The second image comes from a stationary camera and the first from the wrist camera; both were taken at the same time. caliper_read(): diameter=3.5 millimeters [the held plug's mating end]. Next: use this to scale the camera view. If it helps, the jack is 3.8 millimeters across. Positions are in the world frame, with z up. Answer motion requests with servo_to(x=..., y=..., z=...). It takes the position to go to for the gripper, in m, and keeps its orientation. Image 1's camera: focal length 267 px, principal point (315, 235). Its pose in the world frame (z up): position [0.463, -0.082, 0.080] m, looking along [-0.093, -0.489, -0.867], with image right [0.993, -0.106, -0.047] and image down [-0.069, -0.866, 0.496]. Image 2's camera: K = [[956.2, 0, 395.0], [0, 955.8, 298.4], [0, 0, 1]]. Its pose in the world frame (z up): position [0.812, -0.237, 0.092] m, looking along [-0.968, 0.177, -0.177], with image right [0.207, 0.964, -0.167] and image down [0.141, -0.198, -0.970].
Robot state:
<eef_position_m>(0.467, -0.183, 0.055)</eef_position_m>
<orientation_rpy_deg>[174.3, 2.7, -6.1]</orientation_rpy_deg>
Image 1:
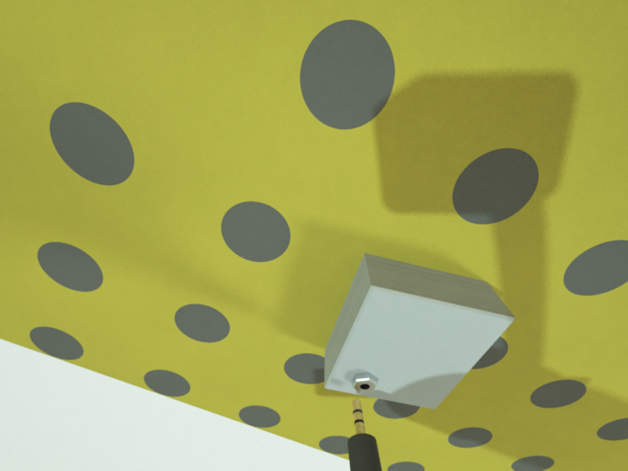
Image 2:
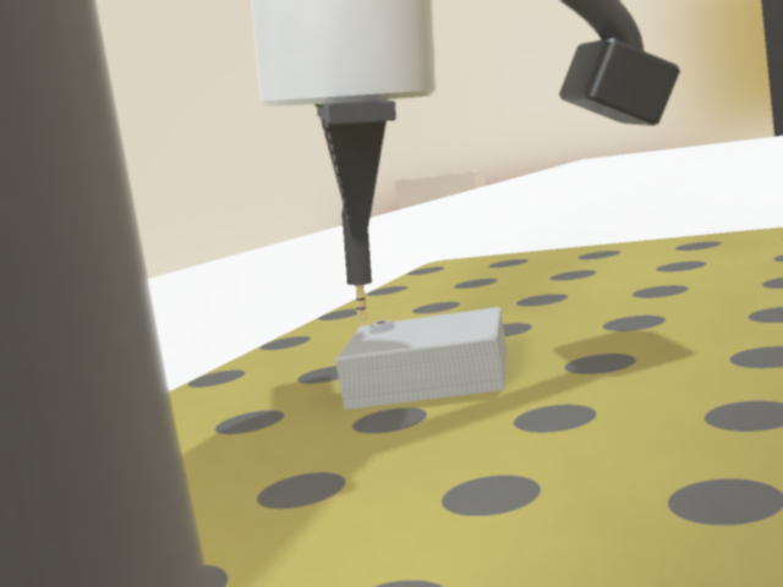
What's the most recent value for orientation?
[174.3, 2.7, -6.1]
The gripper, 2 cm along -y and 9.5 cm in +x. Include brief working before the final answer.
Now at (0.467, -0.183, 0.055)
Move by (0.095, -0.020, 0.000)
x: 0.467 + 0.095 = 0.562
y: -0.183 - 0.020 = -0.203
z: 0.055 + 0.000 = 0.055
Final answer: servo_to(x=0.562, y=-0.203, z=0.055)
